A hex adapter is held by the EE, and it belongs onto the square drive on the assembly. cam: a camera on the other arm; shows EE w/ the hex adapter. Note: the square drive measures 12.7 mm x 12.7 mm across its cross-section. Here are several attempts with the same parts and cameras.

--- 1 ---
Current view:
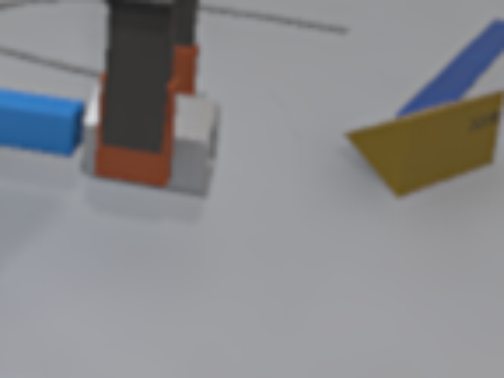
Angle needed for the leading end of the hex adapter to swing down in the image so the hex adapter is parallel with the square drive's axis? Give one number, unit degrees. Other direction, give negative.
0

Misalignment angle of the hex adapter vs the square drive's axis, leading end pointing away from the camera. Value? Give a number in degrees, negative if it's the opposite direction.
0

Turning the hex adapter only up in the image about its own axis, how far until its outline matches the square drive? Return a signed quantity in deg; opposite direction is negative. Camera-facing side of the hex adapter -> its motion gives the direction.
0
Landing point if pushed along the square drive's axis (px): (79, 129)

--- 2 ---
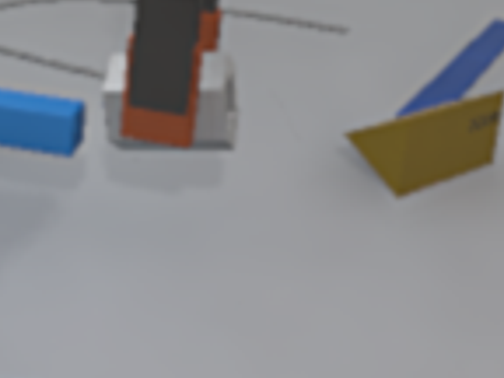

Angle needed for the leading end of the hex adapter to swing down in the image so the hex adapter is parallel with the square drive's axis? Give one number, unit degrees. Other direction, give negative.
-9

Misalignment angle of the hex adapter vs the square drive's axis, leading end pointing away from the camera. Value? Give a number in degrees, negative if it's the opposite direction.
4

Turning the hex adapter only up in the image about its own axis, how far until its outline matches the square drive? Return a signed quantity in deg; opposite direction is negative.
-2
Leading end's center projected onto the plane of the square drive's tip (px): (91, 99)

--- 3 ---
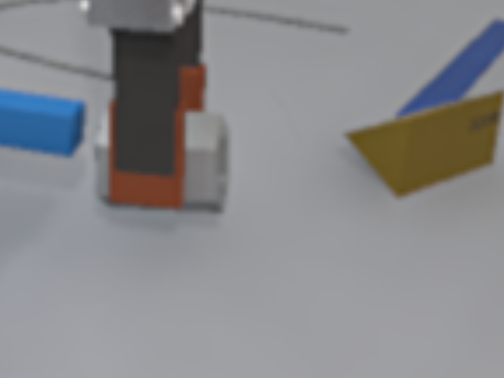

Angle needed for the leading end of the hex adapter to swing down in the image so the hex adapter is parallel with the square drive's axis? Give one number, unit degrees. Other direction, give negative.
-7

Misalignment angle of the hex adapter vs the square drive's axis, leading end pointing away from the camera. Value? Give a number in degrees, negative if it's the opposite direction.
3

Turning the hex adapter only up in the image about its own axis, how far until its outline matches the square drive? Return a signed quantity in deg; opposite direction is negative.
-7
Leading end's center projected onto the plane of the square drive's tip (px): (83, 155)

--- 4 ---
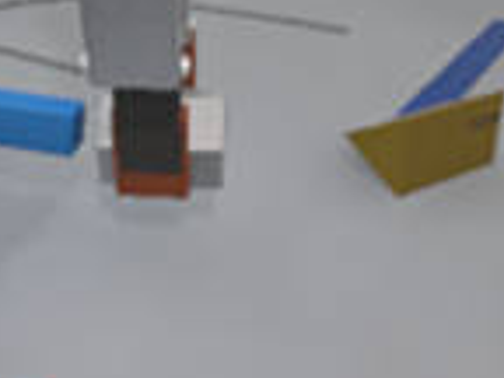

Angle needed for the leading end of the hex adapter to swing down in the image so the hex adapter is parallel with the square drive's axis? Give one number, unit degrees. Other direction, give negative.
-7

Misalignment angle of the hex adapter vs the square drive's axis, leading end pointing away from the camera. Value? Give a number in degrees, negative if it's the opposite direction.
-4

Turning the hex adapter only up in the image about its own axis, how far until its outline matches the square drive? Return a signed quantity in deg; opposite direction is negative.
22
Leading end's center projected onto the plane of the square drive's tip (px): (80, 130)

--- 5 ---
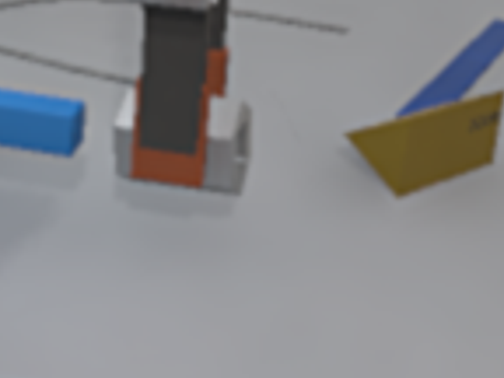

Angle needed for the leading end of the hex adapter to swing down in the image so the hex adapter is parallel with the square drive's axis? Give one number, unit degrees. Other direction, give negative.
-2

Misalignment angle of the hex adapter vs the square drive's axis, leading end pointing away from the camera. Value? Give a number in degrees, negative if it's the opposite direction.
8

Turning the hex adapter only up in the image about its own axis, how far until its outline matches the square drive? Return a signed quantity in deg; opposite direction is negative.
0
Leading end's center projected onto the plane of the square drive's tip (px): (91, 129)

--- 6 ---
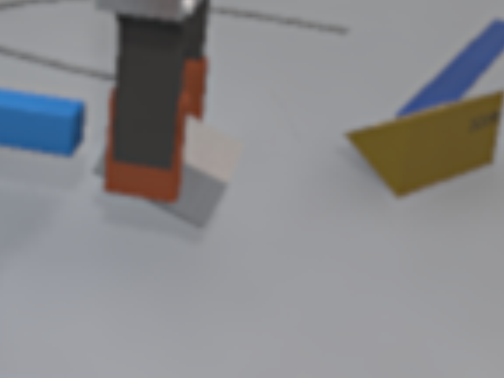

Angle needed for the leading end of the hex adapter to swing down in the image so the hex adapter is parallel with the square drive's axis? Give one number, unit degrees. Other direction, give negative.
18

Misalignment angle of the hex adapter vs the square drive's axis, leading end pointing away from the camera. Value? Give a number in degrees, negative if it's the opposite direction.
-11

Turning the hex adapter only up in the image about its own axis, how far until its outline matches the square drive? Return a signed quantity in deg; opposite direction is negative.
0
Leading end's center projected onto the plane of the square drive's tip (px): (78, 125)

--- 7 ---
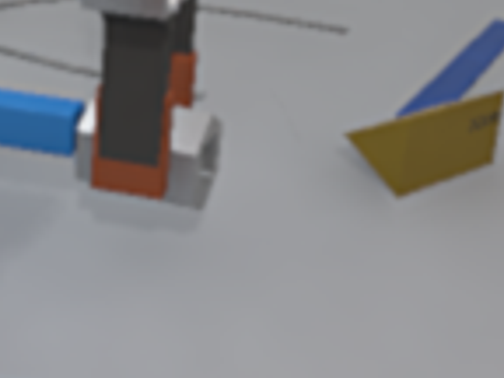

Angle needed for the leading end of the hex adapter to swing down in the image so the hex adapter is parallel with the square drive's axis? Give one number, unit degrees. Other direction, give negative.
3

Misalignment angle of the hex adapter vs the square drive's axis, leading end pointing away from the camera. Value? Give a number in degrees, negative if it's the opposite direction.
7

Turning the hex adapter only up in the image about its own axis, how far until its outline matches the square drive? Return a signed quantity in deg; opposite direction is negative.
1
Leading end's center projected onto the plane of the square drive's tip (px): (79, 135)

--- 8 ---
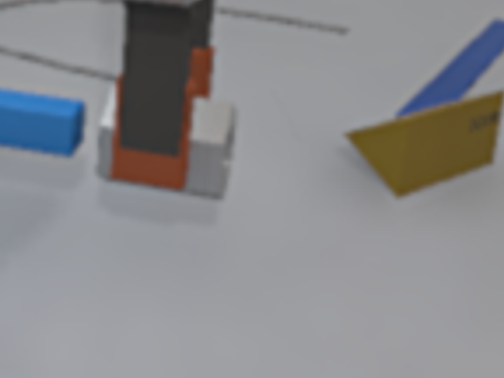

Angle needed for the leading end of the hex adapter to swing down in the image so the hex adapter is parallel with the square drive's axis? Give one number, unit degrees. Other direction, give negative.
0

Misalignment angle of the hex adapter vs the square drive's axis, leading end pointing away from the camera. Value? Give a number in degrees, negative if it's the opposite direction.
0

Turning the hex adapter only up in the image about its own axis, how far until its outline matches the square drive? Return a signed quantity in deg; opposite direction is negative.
0
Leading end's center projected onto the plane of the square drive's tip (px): (79, 129)
